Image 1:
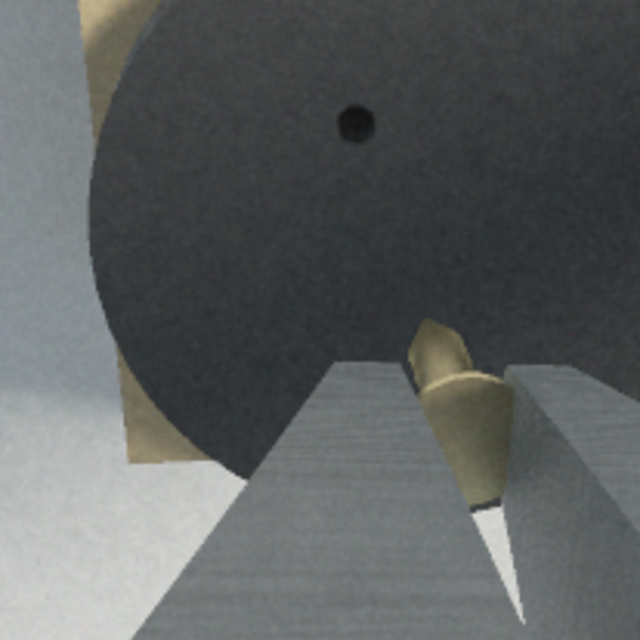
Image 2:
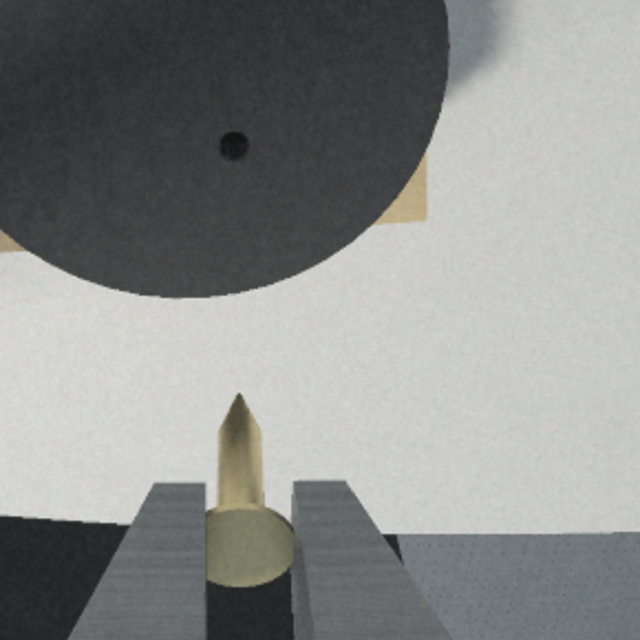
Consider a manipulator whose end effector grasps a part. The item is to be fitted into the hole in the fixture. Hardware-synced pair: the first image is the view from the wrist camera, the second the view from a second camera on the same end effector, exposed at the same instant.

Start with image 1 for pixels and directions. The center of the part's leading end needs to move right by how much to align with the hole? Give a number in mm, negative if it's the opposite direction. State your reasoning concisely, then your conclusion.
Tip at (426, 321), hole at (356, 125)
Gap along the axis ≈ 83.2 mm
Pushed straight in, it lands at (363, 126)
Its miss has a component of 7.0 px right
Scale that way ≈ 6.38 px/mm
Offset = 7.0 / 6.38 = 1.1 mm
Final answer: -1.1

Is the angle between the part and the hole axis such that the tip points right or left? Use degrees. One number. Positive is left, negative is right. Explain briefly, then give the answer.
Tip at (426, 321)
20 mm back along its center line: (454, 401)
If it were straight, that would be at (451, 402)
The difference has a component of 3.2 px right
At about 10.72 px/mm, that's 3.2 / 10.72 = 0.3 mm
Its tail end leans asin(0.3 / 20) = 1° that way, so its tip points left
Final answer: 1
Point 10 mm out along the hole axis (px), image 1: (361, 141)
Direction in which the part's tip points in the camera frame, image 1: [0.08, -0.44, 0.89]
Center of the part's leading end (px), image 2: (239, 395)
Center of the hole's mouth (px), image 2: (234, 146)
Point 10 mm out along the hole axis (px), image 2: (235, 166)
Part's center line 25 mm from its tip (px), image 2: (240, 527)
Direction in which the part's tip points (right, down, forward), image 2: [0.04, -0.46, 0.89]
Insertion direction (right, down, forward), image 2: [0.03, -0.46, 0.89]
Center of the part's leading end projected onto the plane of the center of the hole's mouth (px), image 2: (228, 145)
